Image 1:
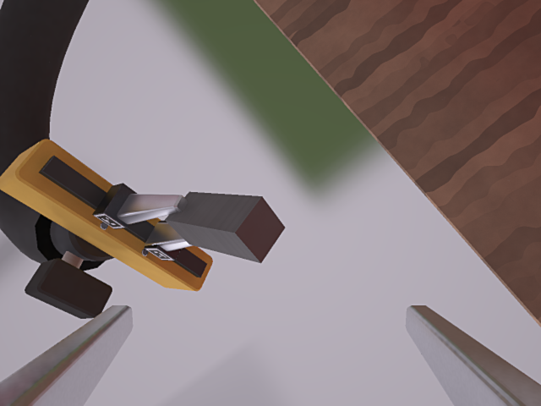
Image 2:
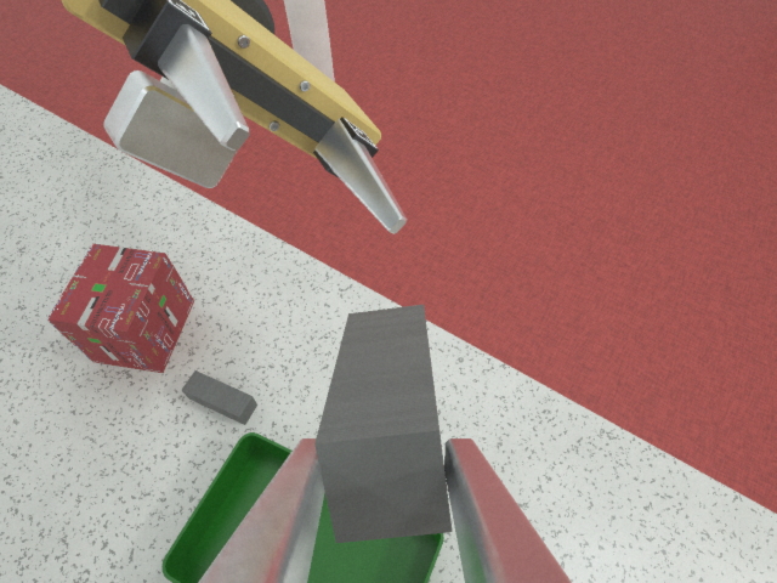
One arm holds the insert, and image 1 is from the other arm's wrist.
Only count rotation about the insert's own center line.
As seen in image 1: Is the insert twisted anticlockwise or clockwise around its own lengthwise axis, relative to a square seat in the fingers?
Clockwise

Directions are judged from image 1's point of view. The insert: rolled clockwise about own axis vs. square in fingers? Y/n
Yes

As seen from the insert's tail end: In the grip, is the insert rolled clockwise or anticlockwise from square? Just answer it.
Anticlockwise

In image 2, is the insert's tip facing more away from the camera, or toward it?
Away

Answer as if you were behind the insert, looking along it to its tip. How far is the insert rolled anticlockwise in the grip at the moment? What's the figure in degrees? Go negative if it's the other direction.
8.1
